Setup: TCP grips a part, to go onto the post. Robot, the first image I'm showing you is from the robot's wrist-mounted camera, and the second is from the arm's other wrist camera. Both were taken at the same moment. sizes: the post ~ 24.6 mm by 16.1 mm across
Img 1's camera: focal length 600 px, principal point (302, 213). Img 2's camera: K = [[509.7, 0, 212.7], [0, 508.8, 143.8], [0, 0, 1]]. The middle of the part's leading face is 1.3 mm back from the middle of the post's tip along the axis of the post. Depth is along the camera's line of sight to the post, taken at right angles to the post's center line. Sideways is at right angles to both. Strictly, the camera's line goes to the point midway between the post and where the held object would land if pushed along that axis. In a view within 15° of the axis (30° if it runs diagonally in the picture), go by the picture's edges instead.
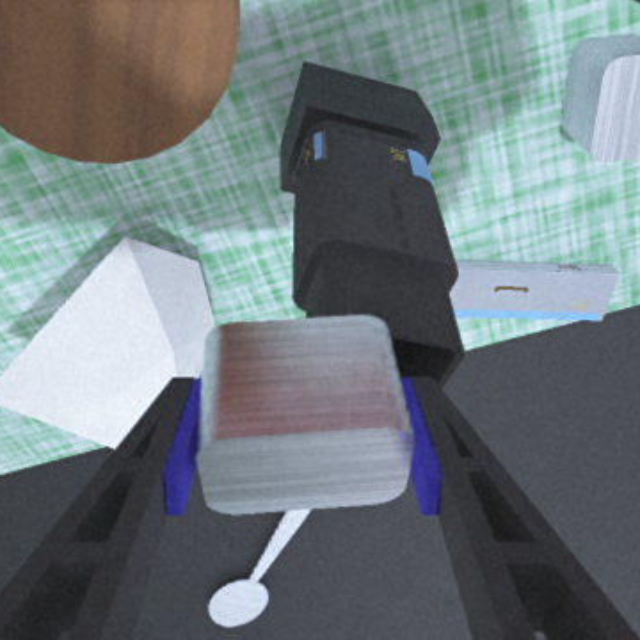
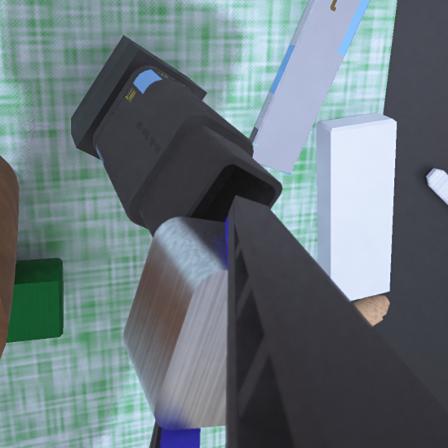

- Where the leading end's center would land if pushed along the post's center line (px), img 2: (185, 283)
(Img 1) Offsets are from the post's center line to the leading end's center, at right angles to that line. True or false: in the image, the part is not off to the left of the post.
False
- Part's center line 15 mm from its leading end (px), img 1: (304, 442)
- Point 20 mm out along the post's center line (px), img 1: (399, 476)
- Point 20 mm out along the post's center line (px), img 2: (271, 280)
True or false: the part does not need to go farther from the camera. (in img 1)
False
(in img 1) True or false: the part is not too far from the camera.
True
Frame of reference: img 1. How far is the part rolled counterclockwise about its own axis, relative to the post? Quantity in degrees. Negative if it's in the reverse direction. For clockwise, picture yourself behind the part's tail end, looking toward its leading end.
+15.6
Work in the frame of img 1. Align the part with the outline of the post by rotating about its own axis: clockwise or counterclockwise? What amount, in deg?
Clockwise, 15.6°
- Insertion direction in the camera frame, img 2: [-0.37, -0.36, 0.86]
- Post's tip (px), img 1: (384, 365)
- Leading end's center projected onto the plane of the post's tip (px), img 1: (297, 353)
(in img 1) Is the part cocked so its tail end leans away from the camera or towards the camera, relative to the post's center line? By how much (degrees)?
Away, 1.4°
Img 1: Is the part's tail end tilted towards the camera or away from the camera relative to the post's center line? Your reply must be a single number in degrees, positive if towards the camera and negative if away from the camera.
-1.4
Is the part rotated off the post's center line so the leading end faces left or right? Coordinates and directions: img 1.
Left
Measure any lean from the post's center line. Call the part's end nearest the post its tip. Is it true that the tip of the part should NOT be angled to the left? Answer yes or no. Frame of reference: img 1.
yes
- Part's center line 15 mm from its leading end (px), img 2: (218, 334)
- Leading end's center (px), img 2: (187, 287)
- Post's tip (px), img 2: (223, 220)
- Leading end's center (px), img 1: (297, 359)
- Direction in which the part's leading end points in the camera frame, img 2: [-0.41, -0.30, 0.86]
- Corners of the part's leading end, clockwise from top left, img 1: (201, 322), (391, 312), (380, 391), (213, 402)
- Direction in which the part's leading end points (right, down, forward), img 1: [-0.07, -0.62, 0.78]
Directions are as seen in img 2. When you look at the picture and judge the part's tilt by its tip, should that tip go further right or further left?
The tip should go further right.
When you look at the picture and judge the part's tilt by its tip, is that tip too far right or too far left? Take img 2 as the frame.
The tip is too far left.
